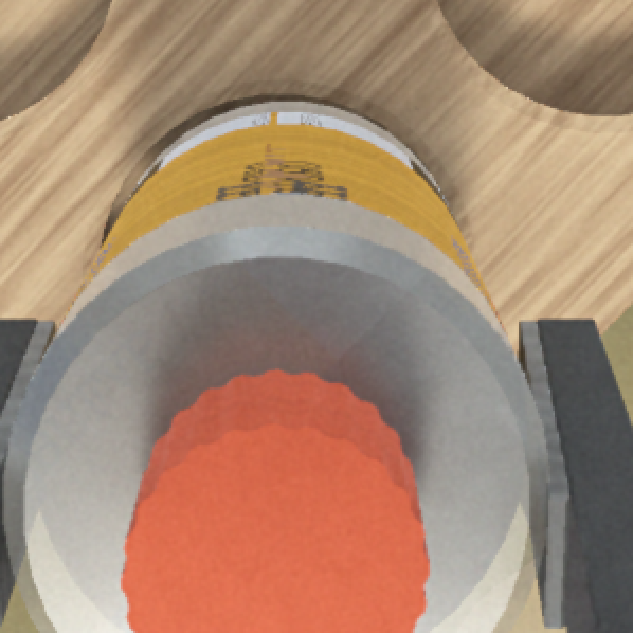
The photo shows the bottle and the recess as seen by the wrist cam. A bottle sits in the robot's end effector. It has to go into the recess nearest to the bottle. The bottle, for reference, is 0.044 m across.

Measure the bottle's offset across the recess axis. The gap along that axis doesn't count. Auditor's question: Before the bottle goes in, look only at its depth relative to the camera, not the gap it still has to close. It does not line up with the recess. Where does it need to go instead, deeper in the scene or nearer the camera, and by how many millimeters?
Deeper in the scene, 2.3 mm
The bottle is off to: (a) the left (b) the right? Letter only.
b
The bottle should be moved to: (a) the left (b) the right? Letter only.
a
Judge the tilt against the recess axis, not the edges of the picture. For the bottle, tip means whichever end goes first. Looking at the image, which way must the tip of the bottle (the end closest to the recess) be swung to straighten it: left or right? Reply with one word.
right
